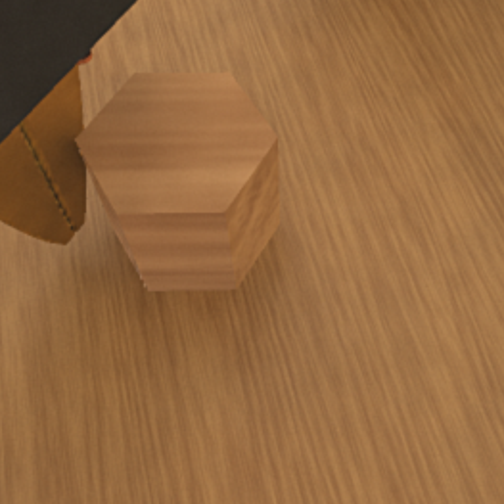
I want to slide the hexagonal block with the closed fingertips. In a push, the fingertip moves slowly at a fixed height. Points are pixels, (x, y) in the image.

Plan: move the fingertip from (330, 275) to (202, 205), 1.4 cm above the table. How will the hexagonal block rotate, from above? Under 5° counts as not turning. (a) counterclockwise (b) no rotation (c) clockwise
b
